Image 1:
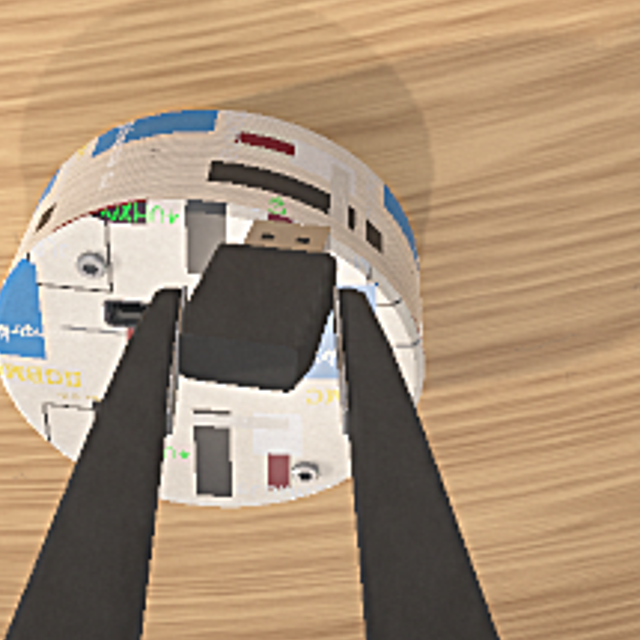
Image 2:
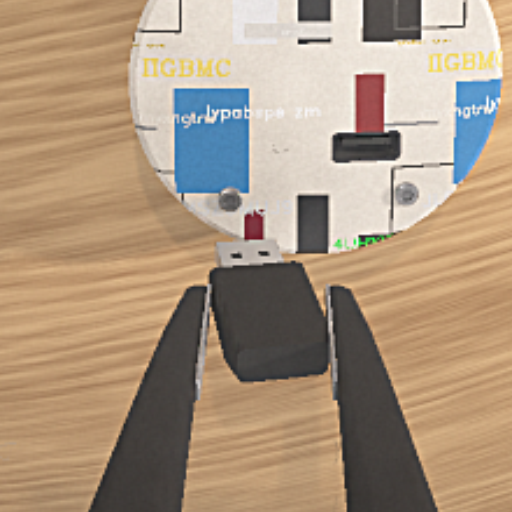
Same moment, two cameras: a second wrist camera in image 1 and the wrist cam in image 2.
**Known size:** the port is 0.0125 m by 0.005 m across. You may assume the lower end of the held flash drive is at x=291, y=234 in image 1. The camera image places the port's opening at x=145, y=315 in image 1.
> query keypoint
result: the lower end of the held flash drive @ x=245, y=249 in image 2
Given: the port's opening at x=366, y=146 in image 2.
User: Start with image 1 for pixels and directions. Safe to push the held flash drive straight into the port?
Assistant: Not yet. Tilt the held flash drive's back end 9 degrees to the right and 7 degrees further from the camera, pivoting on its tip. Move the held flash drive 20.5 mm to the left and 24.1 mm further from the camera. Then push it straight in.
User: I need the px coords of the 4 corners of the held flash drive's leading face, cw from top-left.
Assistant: x=253, y=218, x=331, y=225, x=330, y=250, x=253, y=242
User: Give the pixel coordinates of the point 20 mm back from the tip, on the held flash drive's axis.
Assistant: x=265, y=297
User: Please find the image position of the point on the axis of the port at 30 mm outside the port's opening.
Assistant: x=113, y=437
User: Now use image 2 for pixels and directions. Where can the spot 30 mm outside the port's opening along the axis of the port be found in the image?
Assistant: x=394, y=200
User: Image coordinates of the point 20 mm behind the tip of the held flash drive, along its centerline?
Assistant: x=263, y=305
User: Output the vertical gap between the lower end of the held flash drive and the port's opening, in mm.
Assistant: 2.4
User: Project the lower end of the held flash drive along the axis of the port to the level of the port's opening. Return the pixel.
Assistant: x=244, y=244
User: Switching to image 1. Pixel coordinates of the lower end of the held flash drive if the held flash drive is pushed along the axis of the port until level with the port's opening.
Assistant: x=292, y=226
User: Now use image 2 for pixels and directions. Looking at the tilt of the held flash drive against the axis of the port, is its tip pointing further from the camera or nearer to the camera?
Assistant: Nearer
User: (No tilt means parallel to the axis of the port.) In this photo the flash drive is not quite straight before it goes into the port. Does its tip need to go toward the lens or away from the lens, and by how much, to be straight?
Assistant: Away from the lens, 9°
